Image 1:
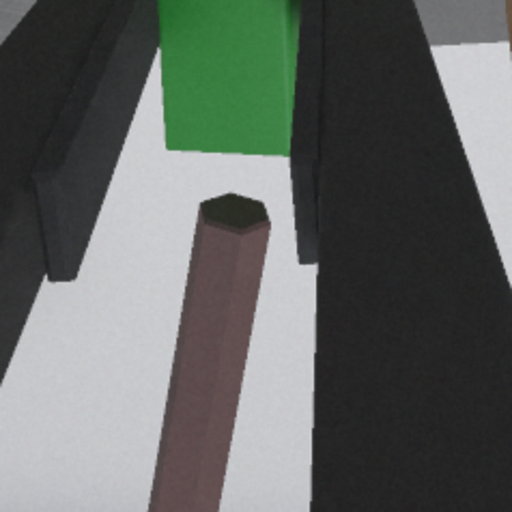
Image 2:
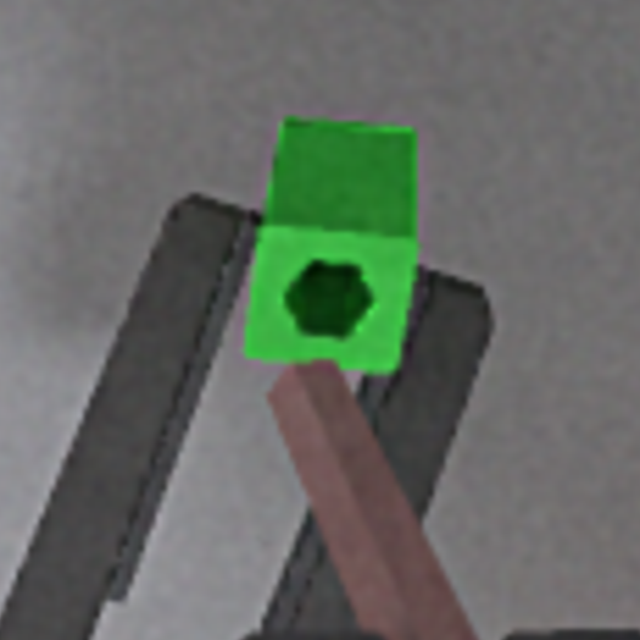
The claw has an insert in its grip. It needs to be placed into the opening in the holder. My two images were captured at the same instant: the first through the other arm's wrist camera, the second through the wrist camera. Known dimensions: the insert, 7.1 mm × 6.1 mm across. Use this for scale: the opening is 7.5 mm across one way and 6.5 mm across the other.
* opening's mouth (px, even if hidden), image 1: (247, 129)
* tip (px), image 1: (235, 210)
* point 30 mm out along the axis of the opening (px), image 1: (260, 411)
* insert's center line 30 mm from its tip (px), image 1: (187, 485)
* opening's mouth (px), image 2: (328, 300)
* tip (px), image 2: (308, 393)
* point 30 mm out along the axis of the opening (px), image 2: (314, 454)
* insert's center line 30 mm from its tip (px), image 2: (388, 566)
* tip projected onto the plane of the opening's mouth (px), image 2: (311, 368)
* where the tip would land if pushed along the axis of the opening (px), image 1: (233, 155)
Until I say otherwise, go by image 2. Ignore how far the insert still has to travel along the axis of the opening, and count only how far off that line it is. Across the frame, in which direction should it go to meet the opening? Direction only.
right
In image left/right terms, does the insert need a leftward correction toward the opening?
No
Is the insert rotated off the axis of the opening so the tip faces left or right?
left
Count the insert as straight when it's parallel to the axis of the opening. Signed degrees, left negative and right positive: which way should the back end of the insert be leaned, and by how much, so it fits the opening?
-13°
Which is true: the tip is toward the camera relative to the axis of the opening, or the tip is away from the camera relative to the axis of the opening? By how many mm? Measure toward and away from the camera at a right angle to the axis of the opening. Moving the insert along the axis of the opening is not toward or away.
away, 6.1 mm
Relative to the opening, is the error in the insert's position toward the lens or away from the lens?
Away from the lens
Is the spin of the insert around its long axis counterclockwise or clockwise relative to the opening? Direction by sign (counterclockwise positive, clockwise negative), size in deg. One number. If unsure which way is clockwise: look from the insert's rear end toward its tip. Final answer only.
2
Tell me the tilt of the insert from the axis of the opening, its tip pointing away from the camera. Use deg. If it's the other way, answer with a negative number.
0
